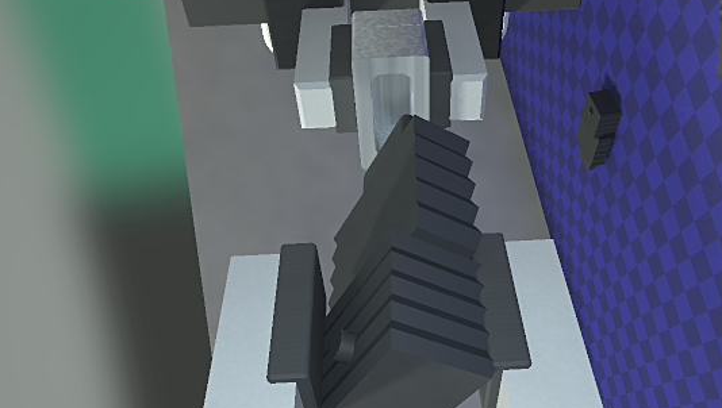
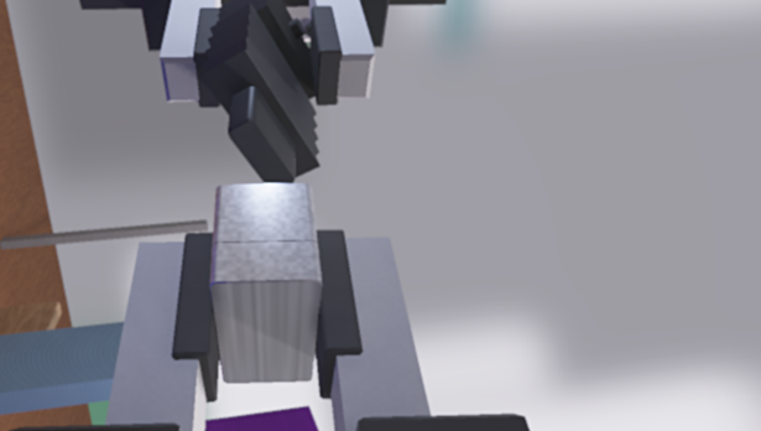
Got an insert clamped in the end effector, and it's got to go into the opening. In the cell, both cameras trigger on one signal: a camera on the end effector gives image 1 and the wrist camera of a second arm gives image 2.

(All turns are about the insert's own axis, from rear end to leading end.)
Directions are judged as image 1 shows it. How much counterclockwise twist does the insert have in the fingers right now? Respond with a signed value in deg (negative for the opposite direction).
-31
